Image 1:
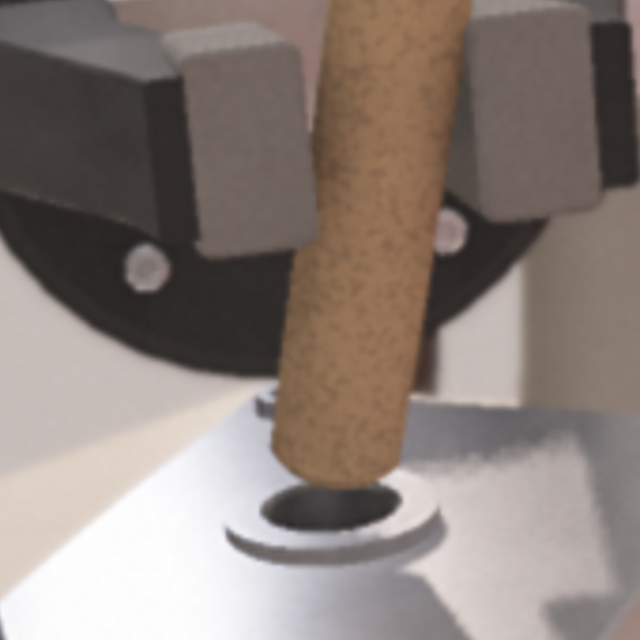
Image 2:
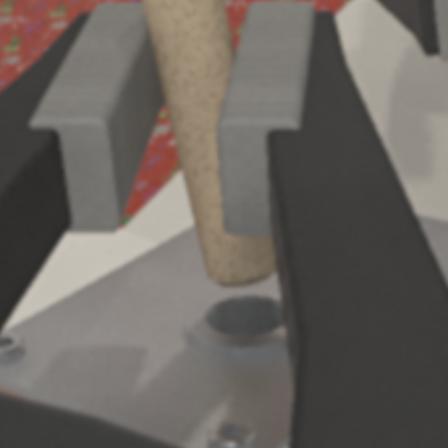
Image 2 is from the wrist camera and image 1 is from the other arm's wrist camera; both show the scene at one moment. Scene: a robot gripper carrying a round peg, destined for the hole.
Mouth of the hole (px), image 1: (331, 505)
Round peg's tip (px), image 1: (332, 467)
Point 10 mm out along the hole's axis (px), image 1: (322, 393)
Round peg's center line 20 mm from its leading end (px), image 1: (365, 239)
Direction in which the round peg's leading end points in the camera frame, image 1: [-0.08, 0.86, 0.51]
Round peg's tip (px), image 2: (247, 276)
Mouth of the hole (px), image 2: (247, 315)
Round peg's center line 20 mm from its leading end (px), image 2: (214, 139)
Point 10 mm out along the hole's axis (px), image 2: (243, 250)
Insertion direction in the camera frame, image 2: [0.01, 0.96, 0.27]
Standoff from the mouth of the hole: 4.5 mm
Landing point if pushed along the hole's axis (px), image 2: (248, 305)
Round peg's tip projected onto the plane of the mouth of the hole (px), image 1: (336, 518)

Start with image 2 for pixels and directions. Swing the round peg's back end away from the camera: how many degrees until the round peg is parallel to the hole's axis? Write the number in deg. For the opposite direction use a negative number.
-7

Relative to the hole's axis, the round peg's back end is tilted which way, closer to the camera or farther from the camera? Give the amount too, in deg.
7° farther

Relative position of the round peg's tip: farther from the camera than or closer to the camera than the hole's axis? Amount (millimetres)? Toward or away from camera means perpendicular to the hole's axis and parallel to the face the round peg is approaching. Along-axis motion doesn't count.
2.9 mm farther

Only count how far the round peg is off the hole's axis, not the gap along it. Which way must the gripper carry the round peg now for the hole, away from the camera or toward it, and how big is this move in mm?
Toward the camera, 2.9 mm.

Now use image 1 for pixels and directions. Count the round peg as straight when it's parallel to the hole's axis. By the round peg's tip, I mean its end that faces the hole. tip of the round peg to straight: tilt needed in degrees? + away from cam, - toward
-5°

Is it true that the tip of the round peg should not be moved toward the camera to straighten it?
No

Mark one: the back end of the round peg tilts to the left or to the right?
right

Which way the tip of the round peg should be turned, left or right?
It should be turned to the right.
